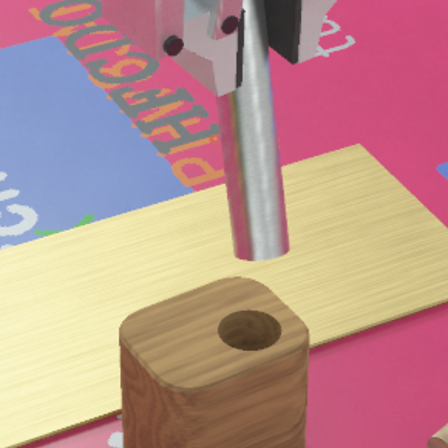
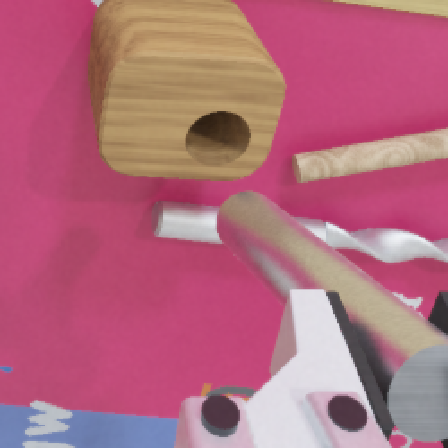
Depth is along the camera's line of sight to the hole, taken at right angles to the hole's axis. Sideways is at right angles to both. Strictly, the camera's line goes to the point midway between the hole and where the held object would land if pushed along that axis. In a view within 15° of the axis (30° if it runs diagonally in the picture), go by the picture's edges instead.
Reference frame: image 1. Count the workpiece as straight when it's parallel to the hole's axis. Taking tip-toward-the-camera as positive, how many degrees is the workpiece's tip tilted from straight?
19 degrees

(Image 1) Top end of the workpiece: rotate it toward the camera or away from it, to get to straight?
Toward

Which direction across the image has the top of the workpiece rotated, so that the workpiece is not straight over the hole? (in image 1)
Left

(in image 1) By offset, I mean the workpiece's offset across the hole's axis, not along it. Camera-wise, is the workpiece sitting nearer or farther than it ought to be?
nearer

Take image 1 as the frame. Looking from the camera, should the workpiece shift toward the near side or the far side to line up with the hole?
Far side

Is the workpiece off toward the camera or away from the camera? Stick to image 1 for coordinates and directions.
toward the camera

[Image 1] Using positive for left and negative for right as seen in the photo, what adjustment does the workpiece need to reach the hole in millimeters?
+3 mm

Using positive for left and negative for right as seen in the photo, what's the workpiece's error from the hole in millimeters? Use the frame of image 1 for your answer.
-3 mm
